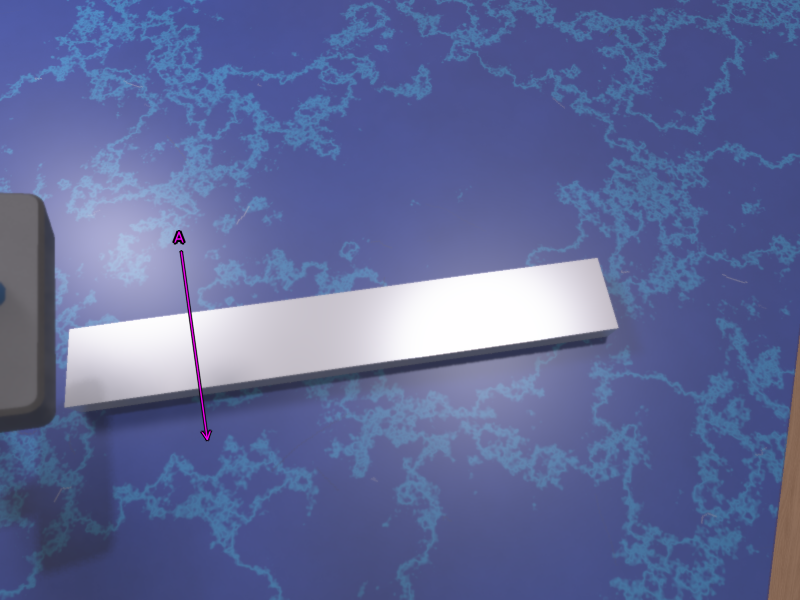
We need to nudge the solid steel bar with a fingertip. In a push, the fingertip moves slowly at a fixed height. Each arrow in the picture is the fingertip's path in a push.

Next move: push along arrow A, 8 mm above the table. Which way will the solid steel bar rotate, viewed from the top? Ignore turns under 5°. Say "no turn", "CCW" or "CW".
CCW
